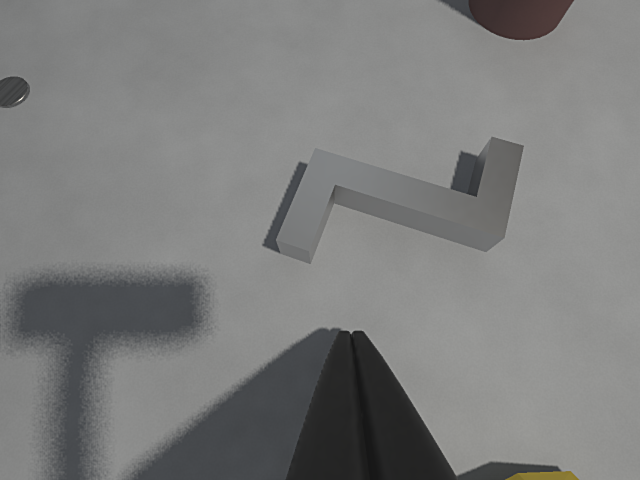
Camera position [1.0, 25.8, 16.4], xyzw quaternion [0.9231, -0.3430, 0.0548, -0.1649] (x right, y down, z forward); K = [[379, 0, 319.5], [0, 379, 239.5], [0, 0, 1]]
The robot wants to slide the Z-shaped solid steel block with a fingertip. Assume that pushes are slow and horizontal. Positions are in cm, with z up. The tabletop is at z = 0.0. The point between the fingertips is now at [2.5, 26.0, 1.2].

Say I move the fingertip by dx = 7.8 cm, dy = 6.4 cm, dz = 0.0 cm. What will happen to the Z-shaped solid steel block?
It slides, and turns clockwise by about 40° (seen from above).
